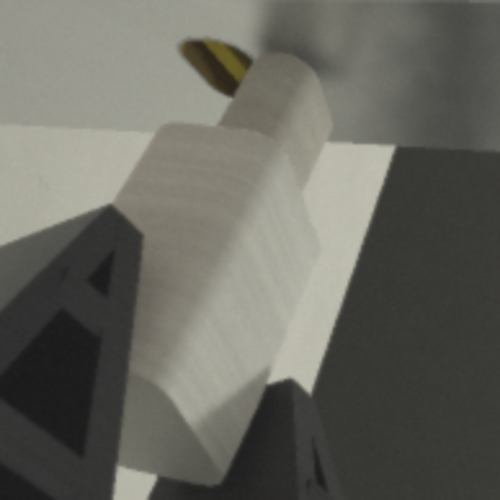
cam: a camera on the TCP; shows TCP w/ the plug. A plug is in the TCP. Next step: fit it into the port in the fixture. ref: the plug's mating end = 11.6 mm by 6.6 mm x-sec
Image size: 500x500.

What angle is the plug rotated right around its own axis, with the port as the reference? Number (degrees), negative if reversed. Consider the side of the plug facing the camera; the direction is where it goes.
3
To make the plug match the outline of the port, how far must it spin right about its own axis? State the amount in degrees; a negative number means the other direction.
-3
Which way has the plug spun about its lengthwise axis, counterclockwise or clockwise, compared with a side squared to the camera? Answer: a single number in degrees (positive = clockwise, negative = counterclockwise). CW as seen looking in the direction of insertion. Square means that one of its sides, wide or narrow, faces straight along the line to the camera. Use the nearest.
-32
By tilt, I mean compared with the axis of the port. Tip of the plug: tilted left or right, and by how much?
Right by 10°
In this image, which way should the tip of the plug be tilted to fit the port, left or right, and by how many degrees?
Left, 10 degrees
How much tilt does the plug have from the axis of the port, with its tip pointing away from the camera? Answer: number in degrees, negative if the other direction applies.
14
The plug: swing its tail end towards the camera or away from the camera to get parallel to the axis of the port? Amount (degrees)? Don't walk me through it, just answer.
Away, 14°
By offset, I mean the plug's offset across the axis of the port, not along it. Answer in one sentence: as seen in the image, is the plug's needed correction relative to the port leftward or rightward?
Its needed correction is leftward.
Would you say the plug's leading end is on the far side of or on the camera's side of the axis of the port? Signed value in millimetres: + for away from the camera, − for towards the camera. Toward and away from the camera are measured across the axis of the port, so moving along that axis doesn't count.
-2.7
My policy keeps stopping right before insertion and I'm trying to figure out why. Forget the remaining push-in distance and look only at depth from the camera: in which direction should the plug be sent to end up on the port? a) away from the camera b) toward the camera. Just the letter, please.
a
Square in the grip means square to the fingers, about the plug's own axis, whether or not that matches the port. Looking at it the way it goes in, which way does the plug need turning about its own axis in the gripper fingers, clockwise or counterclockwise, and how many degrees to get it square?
21° counterclockwise
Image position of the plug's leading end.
(294, 95)
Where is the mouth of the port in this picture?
(230, 72)
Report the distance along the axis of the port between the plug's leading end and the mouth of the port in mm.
1.8 mm
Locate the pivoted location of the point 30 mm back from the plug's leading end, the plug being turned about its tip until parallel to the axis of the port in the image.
(203, 421)
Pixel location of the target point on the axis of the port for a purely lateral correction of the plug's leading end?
(225, 88)
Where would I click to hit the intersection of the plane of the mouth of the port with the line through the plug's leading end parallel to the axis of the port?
(298, 79)
